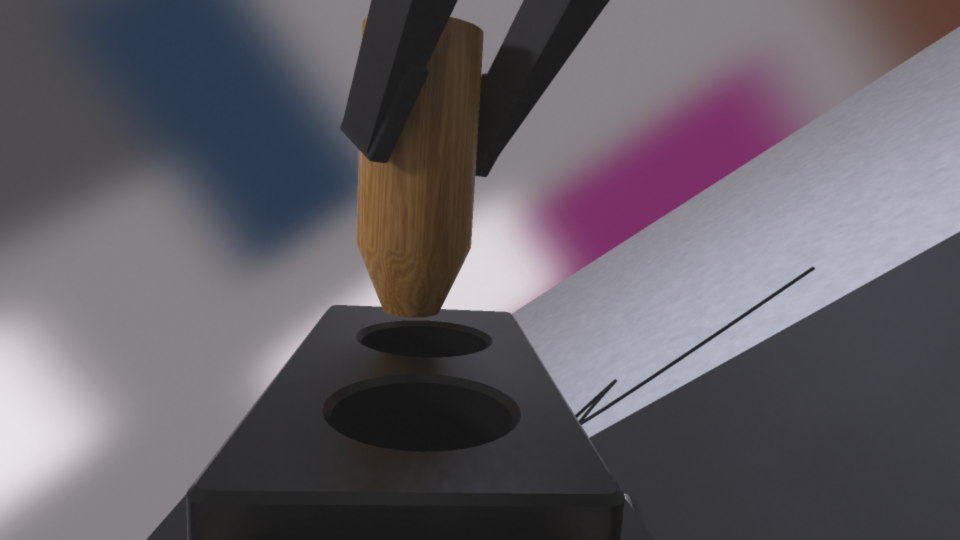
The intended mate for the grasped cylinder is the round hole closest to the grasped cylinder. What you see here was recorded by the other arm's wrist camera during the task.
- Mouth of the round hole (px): [424, 336]
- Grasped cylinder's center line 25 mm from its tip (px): [415, 219]
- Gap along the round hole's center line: 6.0 mm
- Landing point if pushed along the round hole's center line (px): [410, 332]
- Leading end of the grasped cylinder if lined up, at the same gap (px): [426, 314]
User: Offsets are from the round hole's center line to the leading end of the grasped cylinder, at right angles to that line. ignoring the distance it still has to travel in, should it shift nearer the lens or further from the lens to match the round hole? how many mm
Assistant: nearer the lens, 3.9 mm
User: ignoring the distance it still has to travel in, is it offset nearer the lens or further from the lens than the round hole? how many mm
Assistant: further from the lens, 3.9 mm
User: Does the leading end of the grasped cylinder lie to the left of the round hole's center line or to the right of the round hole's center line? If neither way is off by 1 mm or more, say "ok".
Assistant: Left
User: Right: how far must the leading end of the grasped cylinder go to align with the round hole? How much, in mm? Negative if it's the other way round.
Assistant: 4.0
